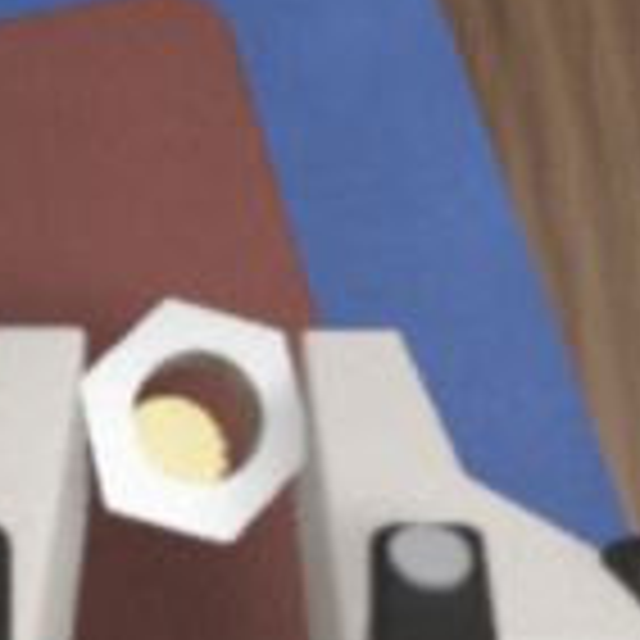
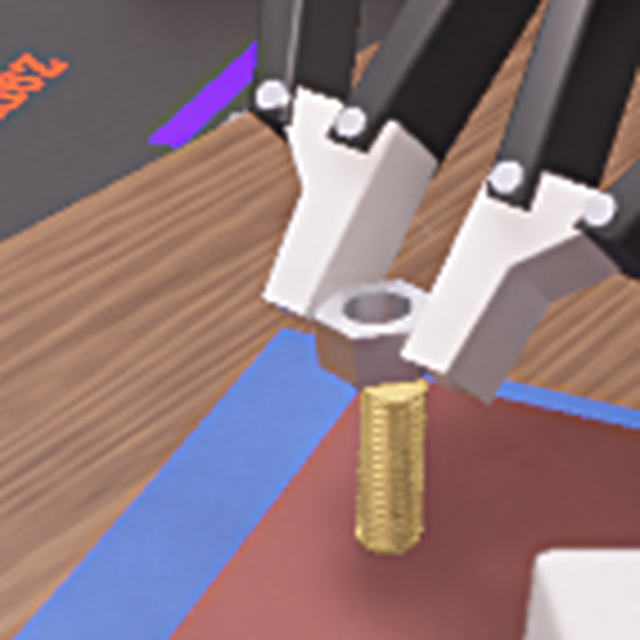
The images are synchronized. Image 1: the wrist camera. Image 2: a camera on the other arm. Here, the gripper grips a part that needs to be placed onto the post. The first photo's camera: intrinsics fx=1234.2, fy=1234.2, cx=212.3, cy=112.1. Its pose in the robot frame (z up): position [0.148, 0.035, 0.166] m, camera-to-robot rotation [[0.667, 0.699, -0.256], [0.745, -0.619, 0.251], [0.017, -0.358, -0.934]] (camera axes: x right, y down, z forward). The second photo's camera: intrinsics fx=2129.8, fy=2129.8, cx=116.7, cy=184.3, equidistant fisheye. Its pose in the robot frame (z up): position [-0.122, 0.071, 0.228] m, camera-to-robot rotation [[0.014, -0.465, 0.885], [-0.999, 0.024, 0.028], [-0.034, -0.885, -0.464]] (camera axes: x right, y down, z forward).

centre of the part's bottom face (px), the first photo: (185, 429)
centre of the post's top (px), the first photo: (167, 453)
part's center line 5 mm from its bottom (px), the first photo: (192, 422)
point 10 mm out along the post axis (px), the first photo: (165, 440)
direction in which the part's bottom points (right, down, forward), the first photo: [-0.13, 0.35, 0.93]
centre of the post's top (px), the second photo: (394, 383)
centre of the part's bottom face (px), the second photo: (380, 360)
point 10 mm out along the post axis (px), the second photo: (396, 325)
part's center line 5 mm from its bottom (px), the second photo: (378, 329)
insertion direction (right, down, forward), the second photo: [0.03, 0.89, 0.46]
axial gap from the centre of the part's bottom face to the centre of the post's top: 4 mm
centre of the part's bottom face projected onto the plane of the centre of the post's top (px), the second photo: (380, 384)
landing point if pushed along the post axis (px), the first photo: (186, 435)
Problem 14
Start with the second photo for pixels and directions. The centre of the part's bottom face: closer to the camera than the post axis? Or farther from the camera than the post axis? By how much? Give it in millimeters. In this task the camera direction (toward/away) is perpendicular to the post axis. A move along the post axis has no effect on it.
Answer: 0 mm
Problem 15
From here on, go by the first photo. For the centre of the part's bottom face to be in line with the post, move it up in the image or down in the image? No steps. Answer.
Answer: down
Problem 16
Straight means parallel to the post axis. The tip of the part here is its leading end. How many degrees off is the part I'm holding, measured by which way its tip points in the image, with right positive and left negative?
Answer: -6.4°
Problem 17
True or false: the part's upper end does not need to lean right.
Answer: true
